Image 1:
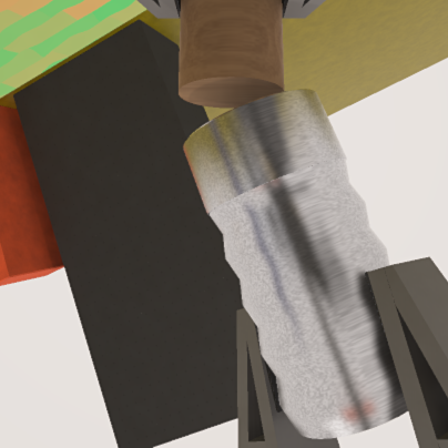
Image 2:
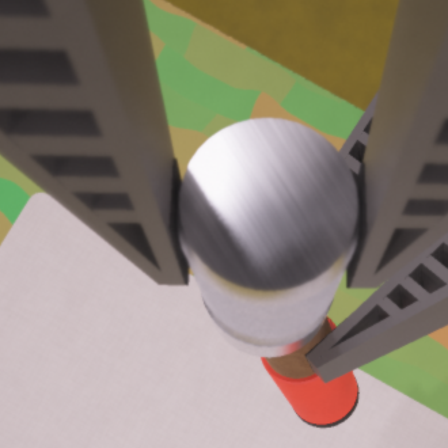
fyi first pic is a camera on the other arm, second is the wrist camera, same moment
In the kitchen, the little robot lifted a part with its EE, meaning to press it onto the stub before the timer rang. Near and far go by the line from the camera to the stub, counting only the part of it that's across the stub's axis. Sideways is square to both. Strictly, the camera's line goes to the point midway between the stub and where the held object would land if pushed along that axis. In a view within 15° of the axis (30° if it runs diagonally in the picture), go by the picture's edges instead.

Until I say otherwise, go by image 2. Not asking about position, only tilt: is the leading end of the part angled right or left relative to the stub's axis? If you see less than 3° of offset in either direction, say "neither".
Left

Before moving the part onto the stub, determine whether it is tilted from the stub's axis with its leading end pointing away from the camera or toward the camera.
Away

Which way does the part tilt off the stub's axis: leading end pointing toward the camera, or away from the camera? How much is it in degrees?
Away, 20°

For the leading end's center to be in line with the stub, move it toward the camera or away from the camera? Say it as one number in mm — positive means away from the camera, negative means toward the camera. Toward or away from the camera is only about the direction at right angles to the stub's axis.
+5
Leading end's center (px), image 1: (250, 122)
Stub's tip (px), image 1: (231, 94)
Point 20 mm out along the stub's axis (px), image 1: (231, 189)
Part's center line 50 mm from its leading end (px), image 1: (350, 362)
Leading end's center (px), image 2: (267, 296)
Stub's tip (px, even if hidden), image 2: (271, 290)
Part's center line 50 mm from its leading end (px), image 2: (268, 219)
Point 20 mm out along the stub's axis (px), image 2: (249, 247)
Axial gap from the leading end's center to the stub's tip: 6 mm
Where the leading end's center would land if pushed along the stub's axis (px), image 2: (273, 307)
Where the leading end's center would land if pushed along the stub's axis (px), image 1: (250, 97)
